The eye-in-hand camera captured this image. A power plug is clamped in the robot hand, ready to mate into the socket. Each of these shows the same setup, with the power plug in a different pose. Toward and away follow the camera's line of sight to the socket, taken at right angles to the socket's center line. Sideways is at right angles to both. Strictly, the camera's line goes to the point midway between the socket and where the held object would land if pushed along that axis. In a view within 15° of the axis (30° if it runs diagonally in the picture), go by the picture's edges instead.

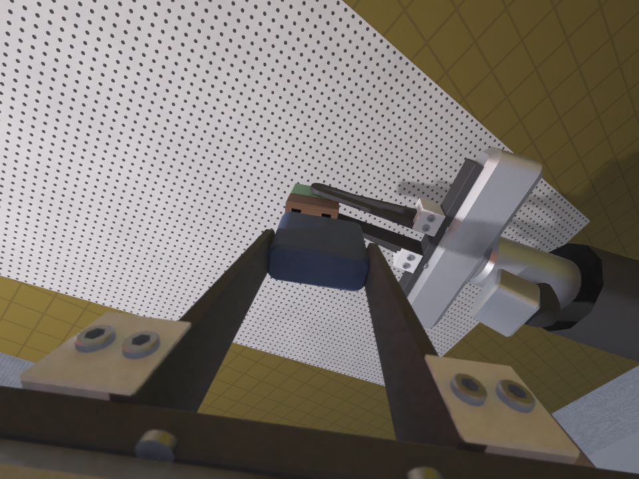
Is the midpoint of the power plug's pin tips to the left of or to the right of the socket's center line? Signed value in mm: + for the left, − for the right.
-7.2
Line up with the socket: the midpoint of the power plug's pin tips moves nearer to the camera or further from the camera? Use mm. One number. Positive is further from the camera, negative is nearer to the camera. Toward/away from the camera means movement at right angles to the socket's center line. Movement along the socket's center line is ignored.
+8.4
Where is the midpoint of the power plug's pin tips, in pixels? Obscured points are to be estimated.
(321, 219)
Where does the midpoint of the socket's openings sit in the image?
(311, 214)
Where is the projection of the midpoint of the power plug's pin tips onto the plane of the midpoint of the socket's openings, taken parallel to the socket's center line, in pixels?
(323, 205)
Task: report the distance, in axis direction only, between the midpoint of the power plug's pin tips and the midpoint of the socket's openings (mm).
23.2

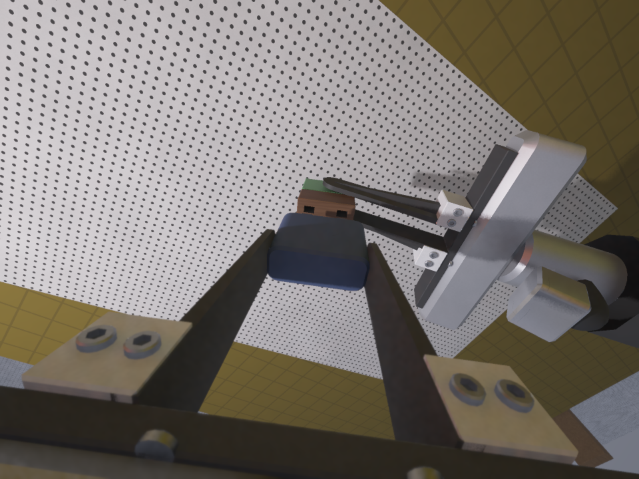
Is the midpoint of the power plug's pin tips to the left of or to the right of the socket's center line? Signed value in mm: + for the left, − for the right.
+0.2
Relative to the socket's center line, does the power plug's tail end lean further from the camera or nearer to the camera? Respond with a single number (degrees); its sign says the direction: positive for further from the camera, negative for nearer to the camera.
0
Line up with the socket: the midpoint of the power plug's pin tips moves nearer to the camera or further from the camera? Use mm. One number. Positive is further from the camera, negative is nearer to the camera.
0.0
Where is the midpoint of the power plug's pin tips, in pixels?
(324, 218)
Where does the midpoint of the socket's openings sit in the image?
(325, 211)
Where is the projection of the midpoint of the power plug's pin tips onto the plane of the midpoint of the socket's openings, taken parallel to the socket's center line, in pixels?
(325, 211)
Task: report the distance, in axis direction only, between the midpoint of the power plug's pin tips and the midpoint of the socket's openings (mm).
10.7

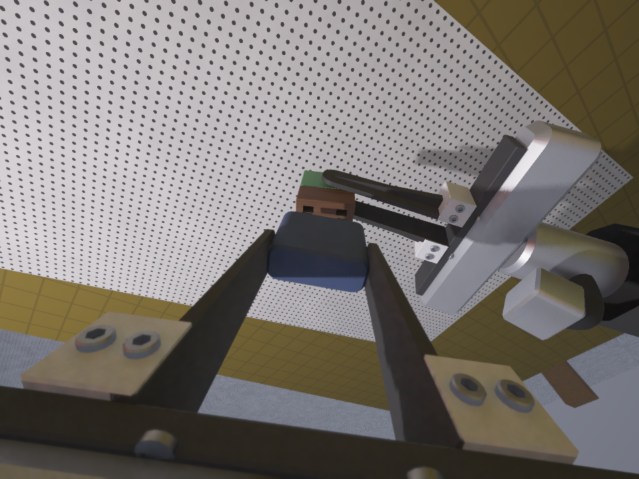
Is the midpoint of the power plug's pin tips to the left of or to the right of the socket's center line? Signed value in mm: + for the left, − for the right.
0.0
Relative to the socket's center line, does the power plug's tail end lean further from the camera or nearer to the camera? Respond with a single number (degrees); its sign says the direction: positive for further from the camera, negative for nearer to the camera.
-9
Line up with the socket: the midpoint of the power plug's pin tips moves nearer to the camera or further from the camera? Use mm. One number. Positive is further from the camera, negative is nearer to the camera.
+0.1
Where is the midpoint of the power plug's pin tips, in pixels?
(324, 218)
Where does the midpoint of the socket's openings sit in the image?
(324, 210)
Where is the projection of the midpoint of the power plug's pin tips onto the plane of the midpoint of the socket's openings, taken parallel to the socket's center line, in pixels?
(324, 210)
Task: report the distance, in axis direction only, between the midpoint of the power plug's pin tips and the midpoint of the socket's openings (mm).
8.6

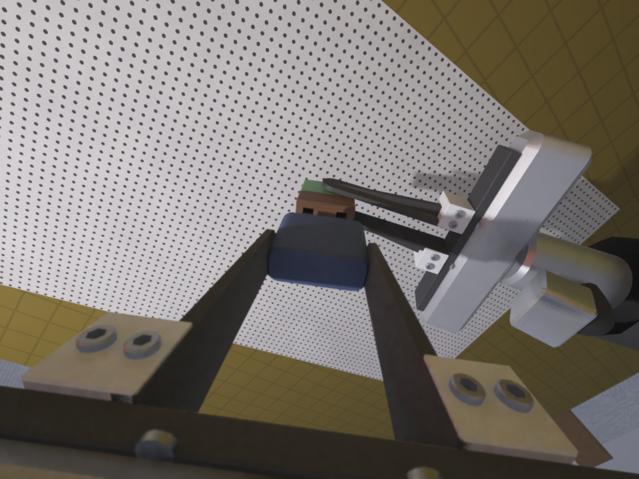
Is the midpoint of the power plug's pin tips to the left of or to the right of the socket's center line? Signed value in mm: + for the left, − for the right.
0.0
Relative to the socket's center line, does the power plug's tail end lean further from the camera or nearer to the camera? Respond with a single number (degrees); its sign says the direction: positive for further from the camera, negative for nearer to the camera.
0
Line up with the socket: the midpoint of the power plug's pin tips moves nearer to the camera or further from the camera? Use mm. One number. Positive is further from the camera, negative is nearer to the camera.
0.0
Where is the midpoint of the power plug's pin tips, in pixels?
(324, 218)
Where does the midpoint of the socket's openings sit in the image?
(324, 213)
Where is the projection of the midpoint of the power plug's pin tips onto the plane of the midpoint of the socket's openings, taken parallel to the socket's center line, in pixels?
(324, 213)
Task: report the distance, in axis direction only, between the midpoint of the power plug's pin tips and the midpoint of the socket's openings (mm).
7.0

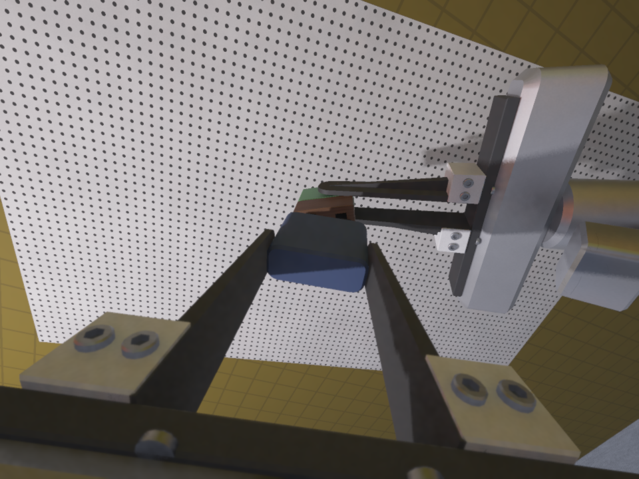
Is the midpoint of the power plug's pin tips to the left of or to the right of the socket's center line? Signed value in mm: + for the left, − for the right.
-2.7
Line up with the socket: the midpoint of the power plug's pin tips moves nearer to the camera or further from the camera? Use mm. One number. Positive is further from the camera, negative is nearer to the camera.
+0.9
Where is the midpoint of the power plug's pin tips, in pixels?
(328, 218)
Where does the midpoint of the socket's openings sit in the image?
(323, 218)
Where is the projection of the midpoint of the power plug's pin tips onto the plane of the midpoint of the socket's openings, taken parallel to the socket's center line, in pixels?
(328, 218)
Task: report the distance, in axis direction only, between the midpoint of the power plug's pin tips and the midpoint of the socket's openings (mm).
0.7

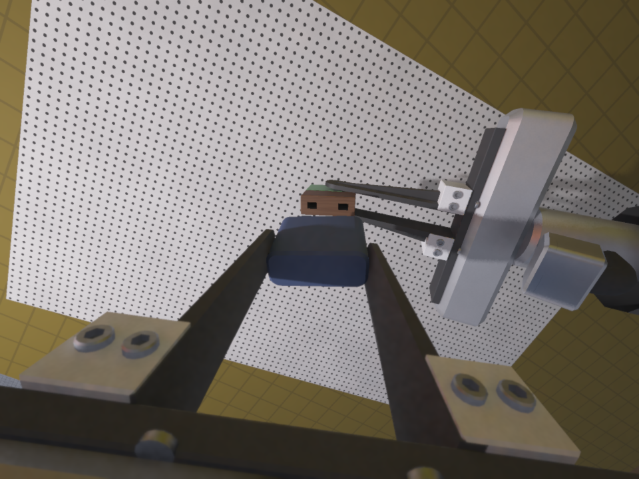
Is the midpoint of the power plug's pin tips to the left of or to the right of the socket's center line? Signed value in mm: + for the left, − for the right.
-0.8
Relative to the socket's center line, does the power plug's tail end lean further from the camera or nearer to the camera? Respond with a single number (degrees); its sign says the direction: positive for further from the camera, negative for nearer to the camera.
+7
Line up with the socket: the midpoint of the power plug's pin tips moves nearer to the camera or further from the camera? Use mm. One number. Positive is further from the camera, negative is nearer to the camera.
-2.0
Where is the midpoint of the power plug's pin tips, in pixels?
(324, 218)
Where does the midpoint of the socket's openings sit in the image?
(327, 206)
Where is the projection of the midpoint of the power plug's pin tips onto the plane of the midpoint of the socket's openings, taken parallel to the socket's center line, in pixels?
(327, 209)
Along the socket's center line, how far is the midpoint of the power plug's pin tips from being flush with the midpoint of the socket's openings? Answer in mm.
Hard to tell at this size: about 15 to 35 mm. A closer look would help.

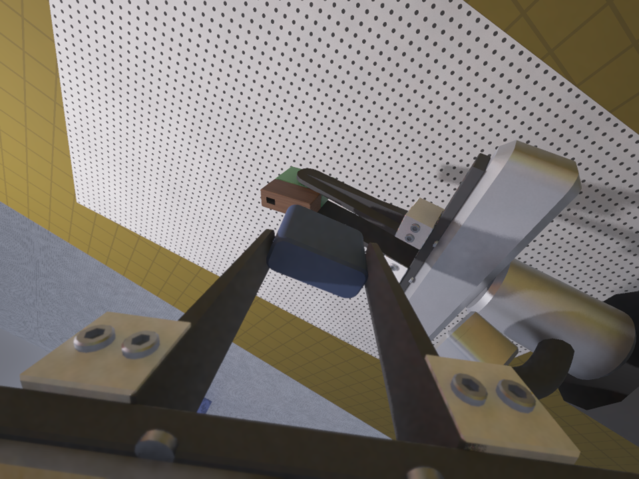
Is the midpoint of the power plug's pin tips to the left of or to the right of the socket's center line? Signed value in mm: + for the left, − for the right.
-24.4
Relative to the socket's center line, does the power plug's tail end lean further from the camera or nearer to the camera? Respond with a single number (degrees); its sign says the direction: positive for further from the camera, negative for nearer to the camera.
-19
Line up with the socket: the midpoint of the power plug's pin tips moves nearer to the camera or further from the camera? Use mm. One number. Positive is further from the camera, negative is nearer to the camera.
+19.6
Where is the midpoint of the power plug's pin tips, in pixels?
(324, 218)
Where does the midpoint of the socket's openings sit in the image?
(284, 205)
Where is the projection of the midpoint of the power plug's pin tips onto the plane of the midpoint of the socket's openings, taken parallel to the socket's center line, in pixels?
(326, 214)
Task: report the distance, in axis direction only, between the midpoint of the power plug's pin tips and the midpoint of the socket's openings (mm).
4.6
